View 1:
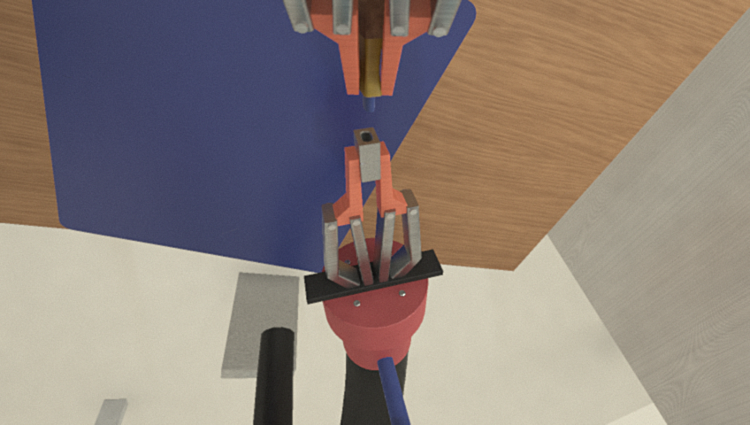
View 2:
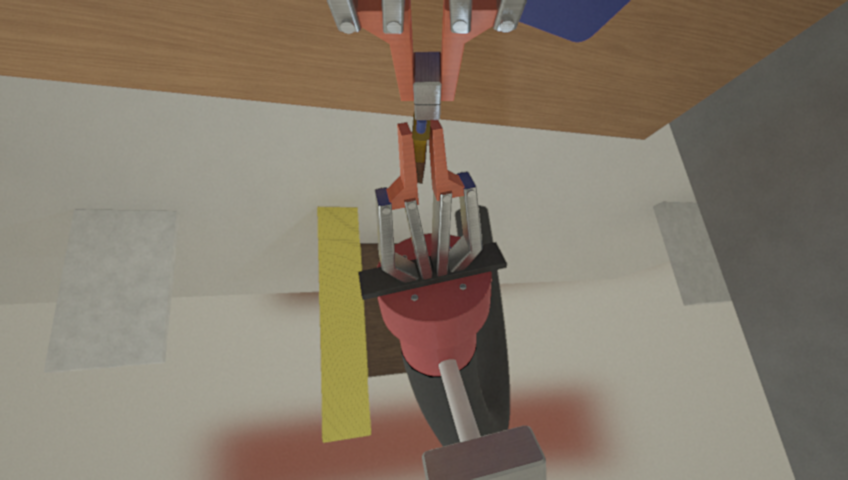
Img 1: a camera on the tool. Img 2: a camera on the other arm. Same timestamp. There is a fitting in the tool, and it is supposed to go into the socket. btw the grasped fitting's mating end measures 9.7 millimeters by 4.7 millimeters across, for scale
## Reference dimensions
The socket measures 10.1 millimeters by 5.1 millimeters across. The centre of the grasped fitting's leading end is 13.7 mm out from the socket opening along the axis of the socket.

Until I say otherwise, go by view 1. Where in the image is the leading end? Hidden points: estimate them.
[368, 108]
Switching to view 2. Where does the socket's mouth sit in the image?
[427, 104]
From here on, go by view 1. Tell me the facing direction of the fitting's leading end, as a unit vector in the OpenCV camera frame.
[-0.03, 0.78, 0.63]
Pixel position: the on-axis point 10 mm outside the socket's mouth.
[365, 119]
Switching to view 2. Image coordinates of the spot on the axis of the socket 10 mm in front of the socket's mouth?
[427, 116]
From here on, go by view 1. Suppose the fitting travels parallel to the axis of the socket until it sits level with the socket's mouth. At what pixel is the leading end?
[369, 132]
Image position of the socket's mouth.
[366, 136]
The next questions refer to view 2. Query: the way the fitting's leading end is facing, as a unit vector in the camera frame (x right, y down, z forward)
[0.06, -0.26, -0.96]
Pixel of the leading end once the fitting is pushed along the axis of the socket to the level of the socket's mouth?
[421, 97]
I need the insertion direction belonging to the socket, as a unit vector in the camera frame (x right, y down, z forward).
[-0.01, -0.30, -0.95]
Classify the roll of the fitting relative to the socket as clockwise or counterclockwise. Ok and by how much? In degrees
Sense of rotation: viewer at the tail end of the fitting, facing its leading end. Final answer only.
Counterclockwise, 4°
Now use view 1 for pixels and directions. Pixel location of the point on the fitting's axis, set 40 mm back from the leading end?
[370, 22]
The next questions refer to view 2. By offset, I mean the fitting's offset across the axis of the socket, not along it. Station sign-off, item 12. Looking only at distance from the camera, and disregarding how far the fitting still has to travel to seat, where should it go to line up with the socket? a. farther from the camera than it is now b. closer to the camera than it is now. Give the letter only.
b
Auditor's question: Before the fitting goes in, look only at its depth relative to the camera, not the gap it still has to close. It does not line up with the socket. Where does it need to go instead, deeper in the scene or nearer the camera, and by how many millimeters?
Nearer the camera, 3.6 mm
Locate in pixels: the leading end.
[422, 114]
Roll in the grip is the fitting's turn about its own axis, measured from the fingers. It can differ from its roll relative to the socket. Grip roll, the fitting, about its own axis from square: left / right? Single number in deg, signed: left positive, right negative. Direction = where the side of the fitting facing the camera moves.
17
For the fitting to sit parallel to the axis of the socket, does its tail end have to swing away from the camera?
No
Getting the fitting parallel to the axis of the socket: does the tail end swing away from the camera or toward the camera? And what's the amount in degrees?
Toward, 3°
